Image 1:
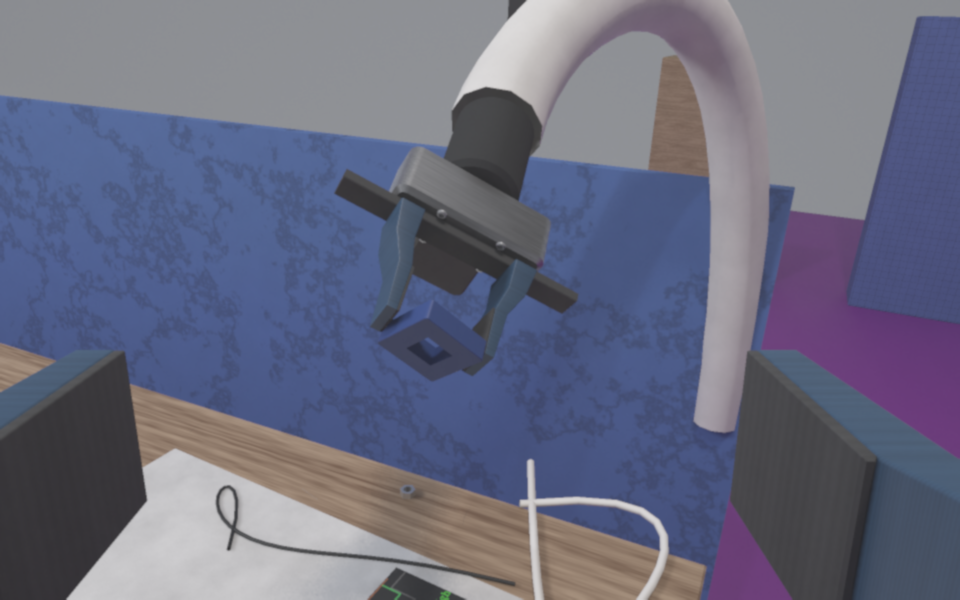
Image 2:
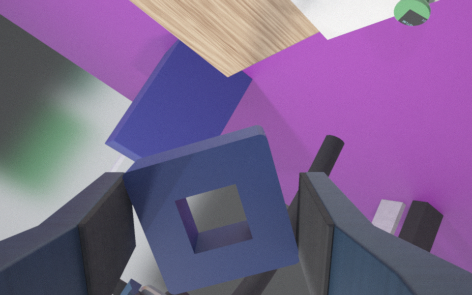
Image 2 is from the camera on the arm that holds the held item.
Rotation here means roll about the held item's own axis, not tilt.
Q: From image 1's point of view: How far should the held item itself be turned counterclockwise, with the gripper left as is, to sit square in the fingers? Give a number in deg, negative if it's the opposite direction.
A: 16

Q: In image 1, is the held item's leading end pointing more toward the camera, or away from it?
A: Toward

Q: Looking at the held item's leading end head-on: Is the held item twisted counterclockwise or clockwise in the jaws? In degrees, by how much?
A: Clockwise, 16 deg

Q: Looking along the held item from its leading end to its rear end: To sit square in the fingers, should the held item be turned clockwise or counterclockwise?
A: Counterclockwise

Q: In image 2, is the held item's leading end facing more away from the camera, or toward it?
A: Away
